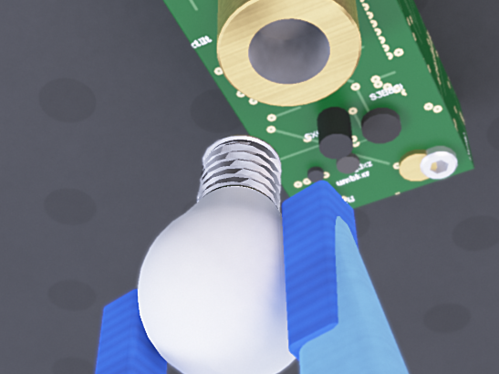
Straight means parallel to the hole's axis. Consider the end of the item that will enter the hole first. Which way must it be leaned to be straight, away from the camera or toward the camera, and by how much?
Toward the camera, 3°

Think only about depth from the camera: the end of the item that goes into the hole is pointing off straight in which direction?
Away from the camera

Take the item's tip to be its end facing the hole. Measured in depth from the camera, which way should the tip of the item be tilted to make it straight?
Toward the camera

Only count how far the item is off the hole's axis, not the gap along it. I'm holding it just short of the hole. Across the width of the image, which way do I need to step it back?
To the right.

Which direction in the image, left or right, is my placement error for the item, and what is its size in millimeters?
Left, 8 mm

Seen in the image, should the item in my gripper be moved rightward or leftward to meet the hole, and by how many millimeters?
Rightward, 8 mm

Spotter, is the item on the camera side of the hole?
No

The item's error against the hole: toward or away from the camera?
Away

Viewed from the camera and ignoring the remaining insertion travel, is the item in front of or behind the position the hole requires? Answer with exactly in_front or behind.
behind

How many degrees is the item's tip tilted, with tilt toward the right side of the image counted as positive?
4°
